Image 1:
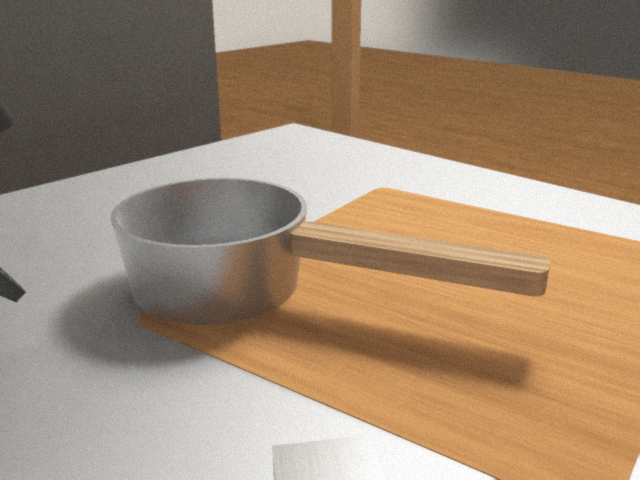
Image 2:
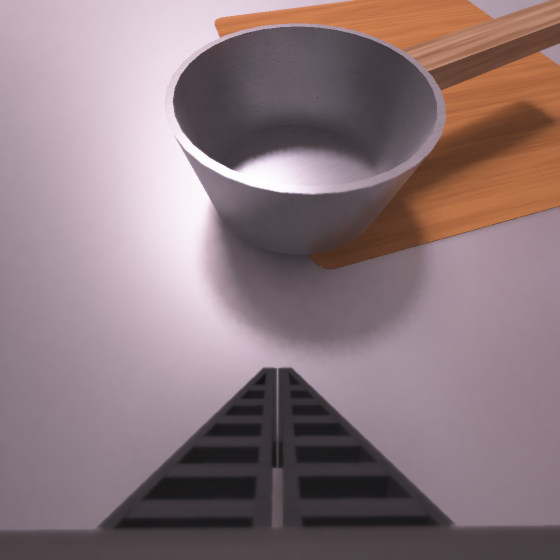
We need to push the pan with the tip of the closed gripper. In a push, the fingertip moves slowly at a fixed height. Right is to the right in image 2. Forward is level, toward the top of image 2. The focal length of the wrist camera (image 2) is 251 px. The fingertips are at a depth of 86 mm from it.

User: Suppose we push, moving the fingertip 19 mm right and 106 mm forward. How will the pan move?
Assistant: It slides along with almost no turn.

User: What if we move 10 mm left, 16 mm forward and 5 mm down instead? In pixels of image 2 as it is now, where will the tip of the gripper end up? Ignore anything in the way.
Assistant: (251, 333)

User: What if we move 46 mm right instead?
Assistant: (412, 377)

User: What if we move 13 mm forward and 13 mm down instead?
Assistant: (277, 345)

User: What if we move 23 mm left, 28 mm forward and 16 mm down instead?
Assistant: (227, 312)

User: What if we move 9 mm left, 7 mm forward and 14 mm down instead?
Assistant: (255, 361)

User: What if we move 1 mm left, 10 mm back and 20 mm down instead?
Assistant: (276, 407)
